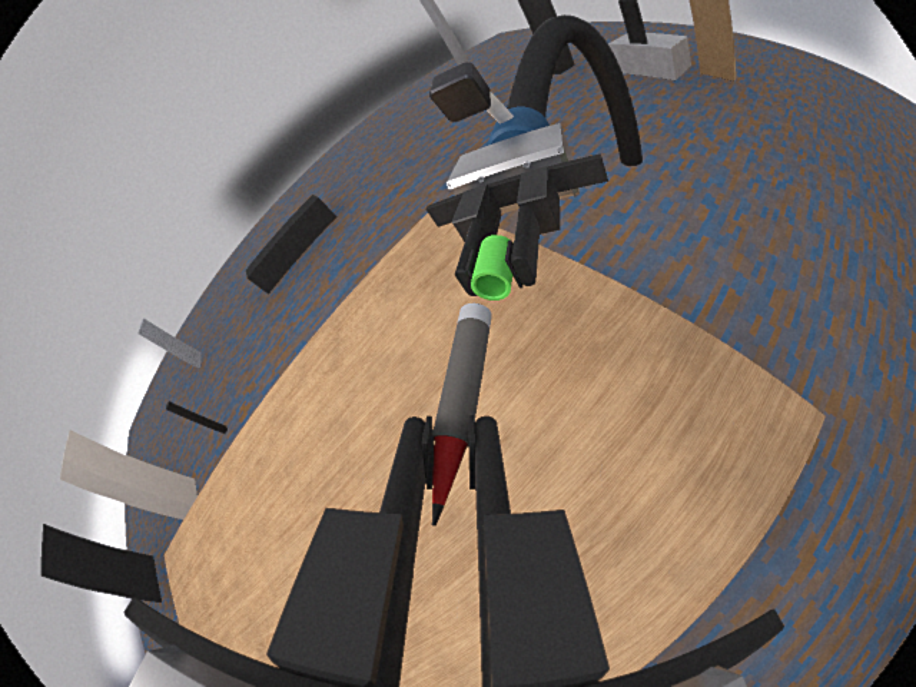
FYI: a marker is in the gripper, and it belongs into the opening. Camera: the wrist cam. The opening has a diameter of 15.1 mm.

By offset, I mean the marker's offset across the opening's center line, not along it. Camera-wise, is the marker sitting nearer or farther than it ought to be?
nearer
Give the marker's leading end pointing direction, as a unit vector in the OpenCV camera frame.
[0.18, -0.82, 0.55]
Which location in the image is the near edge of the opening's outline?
[493, 276]
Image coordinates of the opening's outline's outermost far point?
[488, 297]
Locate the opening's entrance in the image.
[490, 287]
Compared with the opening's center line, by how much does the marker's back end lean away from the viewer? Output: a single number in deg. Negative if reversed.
0
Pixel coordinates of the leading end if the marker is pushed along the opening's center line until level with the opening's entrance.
[483, 282]
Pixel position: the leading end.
[476, 312]
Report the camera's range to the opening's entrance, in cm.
16.3 cm
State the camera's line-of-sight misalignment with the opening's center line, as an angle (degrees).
47°
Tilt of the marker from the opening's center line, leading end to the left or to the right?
Left
